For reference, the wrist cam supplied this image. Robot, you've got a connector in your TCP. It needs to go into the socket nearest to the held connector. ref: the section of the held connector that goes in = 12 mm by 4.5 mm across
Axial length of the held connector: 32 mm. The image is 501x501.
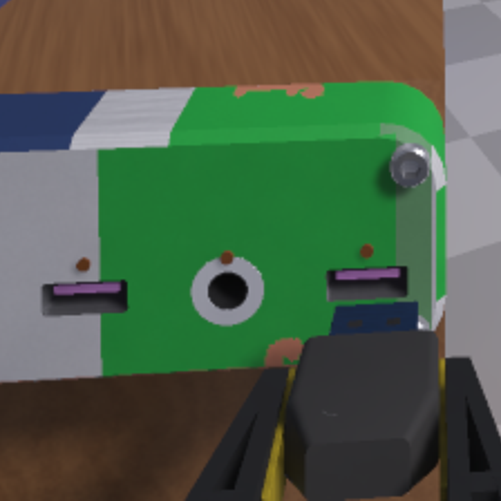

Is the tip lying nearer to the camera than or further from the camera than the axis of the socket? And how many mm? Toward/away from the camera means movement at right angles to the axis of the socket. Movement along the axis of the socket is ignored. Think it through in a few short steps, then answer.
Tip at [376, 320], socket at [367, 283]
Gap along the axis ≈ 8.6 mm
Pushed straight in, it lands at [380, 276]
Its miss has a component of 7.6 px nearer to the camera
Scale that way ≈ 6.29 px/mm
Offset = 7.6 / 6.29 = 1.2 mm
=> Nearer, 1.2 mm
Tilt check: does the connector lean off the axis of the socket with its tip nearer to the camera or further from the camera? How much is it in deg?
Further, 15°
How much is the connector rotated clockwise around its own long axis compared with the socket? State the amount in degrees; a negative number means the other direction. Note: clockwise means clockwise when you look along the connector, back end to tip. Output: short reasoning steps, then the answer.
Across its tip, its midline runs from [334, 322] to [418, 317]
Matched to the socket, that would run from [334, 322] to [418, 317]
So it's rolled about 0°
=> 0
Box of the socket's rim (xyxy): [325, 265, 408, 301]
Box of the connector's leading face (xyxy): [334, 300, 418, 340]
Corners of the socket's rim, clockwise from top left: [325, 269], [408, 265], [408, 297], [326, 301]
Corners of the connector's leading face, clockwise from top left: [335, 305], [418, 300], [418, 335], [334, 340]
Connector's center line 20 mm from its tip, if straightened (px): [365, 450]
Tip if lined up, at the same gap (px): [362, 327]
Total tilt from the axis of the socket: 15°
